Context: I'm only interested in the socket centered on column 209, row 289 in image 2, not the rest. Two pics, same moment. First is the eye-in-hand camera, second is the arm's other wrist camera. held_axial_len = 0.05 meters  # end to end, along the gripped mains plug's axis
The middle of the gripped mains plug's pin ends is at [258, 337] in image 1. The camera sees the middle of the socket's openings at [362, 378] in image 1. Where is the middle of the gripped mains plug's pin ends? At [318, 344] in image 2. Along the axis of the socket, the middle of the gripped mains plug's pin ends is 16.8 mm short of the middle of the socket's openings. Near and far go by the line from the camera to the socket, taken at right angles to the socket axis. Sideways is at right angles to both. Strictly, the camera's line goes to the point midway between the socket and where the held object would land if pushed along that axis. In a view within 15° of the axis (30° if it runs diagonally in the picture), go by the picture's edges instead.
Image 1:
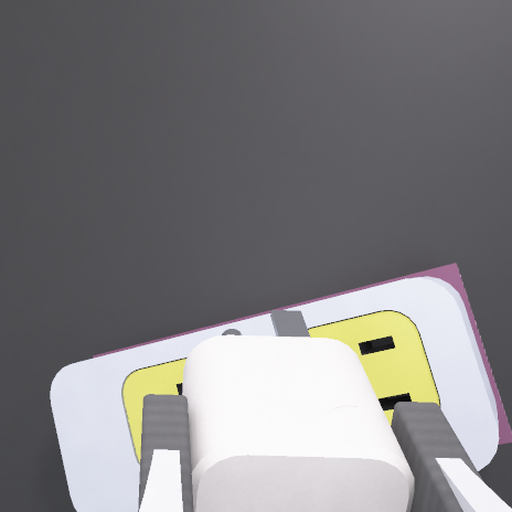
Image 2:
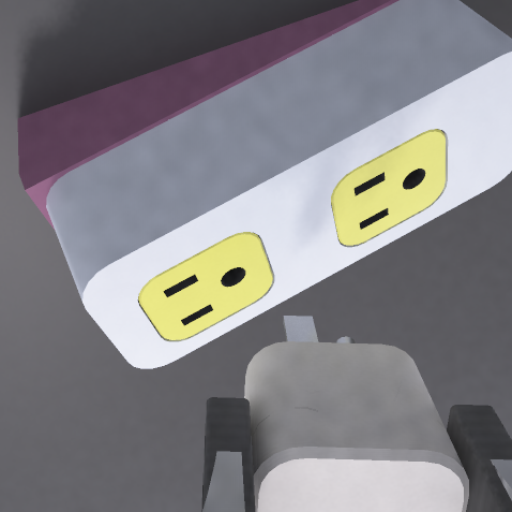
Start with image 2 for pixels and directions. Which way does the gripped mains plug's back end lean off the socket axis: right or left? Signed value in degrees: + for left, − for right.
12

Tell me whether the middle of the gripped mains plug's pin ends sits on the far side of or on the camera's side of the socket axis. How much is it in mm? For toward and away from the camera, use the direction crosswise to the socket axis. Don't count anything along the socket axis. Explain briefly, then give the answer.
Image 2: leading end at [318, 344], socket at [209, 289]
Image 1: leading end at [258, 337], socket at [362, 378]
Let g be the gap along the axis, d the offset away from image 2's camera, and s the offset to the right in image 2
s ≈ 14.4 mm
In image 2 it looks 22.2 mm out along the axis: 0.82 g + 0.57 d - 0.03 s = 22.2
In image 1 it looks -20.0 mm across the axis (down is positive): -0.92 d - 0.4 s = -20.0
Solving: g = 16.8 mm, d = 15.5 mm
Answer: Far side, 15.5 mm

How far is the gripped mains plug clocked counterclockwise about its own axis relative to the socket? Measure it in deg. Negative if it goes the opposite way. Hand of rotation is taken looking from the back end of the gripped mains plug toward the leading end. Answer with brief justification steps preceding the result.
Across its leading end, its midline runs from [281, 342] to [355, 345]
Matched to the socket, that would run from [283, 355] to [354, 332]
So it's rolled about 23° clockwise
Answer: -23

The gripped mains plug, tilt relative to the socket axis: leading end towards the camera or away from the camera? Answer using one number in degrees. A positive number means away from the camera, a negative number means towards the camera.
33
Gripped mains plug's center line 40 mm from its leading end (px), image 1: [289, 465]
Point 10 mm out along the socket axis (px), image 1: [354, 385]
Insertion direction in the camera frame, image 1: [0.42, 0.07, 0.90]
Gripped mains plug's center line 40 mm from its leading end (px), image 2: [348, 468]
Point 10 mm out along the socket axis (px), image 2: [228, 324]
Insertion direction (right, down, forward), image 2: [-0.40, -0.66, 0.63]
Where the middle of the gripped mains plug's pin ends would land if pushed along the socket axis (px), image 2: [283, 289]
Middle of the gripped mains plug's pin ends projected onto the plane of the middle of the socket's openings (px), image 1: [279, 331]
